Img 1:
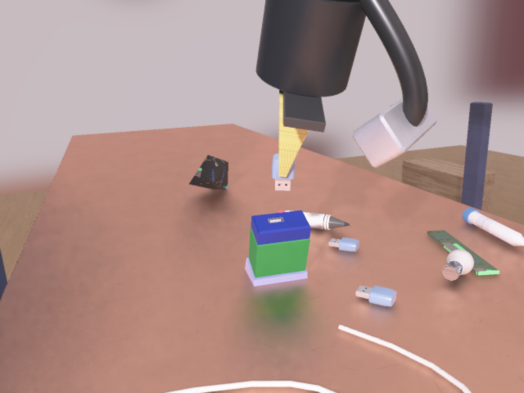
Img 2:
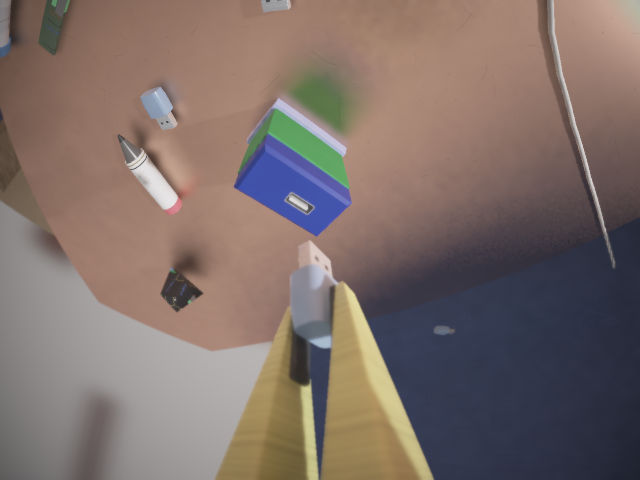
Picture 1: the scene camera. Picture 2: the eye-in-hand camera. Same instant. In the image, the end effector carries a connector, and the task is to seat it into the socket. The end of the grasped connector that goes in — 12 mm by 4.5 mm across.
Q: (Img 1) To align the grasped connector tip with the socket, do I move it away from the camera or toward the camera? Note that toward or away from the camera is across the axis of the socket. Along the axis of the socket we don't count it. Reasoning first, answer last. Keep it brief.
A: Img 1: tip at [282, 189], socket at [275, 220]
Img 2: tip at [314, 253], socket at [299, 203]
Let g be the gap along the axis, d the offset away from img 1's camera, and s the offset to the right in img 1
s ≈ 2.9 mm
In img 1 it looks 24.9 mm out along the axis: 0.78 g + 0.62 d = 24.9
In img 2 it looks 5.0 mm across the axis (right is positive): -0.82 d - 0.57 s = 5.0
Solving: g = 38.4 mm, d = -8.1 mm
Answer: Away

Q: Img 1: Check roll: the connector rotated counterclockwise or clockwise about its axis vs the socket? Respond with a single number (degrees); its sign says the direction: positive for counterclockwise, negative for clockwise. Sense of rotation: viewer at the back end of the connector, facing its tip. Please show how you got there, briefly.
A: Across its tip, its midline runs from [274, 188] to [290, 189]
Matched to the socket, that would run from [275, 190] to [289, 188]
So it's rolled about 16° clockwise
Answer: -16

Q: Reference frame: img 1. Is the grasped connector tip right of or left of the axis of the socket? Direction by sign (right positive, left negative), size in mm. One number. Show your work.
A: Tip at [282, 189], socket at [275, 220]
Gap along the axis ≈ 38.3 mm
Pushed straight in, it lands at [278, 226]
Its miss has a component of 3.4 px right
Scale that way ≈ 1.18 px/mm
Offset = 3.4 / 1.18 = 2.9 mm
Answer: +2.9

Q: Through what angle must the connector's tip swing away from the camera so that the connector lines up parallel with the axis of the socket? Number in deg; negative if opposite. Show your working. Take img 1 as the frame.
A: Tip at [282, 189]
10 mm back along its center line: [282, 178]
If it were straight, that would be at [283, 178]
The difference has a component of 0.1 px toward the camera
At about 0.7 px/mm, that's 0.1 / 0.7 = 0.1 mm
Its back end leans asin(0.1 / 10) = 1° that way, so its tip points away from the camera
Answer: -1
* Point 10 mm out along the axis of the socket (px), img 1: [276, 210]
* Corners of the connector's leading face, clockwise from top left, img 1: [274, 187], [290, 187], [290, 190], [274, 190]
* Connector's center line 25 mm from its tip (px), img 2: [320, 320]
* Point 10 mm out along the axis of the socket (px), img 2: [299, 217]
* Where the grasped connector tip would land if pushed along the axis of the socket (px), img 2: [311, 190]
